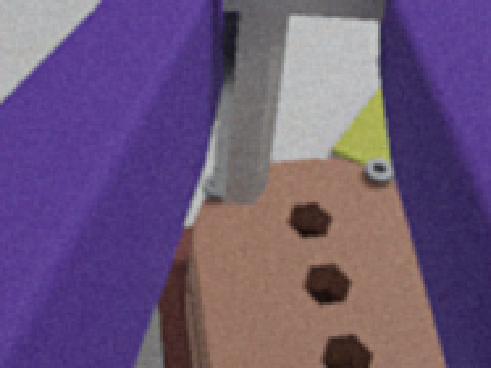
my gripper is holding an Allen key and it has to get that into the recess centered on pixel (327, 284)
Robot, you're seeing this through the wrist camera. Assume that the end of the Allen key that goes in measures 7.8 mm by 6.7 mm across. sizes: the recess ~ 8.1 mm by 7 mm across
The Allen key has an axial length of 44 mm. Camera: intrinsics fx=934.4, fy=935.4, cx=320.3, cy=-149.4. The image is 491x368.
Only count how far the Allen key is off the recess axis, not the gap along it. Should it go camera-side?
No.
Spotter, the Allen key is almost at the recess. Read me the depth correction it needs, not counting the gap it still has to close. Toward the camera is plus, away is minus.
-4 mm
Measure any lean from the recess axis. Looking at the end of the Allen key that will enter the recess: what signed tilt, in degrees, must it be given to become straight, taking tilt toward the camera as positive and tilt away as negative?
9°
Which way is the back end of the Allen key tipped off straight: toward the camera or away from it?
The back end is tipped toward the camera.
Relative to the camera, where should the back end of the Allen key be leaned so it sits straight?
Away from the camera
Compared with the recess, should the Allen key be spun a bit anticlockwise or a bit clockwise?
anticlockwise
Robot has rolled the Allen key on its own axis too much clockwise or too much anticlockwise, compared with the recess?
clockwise
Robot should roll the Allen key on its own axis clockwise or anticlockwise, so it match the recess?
anticlockwise
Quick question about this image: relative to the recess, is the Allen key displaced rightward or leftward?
It's displaced leftward.
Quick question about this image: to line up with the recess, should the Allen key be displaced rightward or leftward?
It should be displaced rightward.
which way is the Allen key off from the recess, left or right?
left
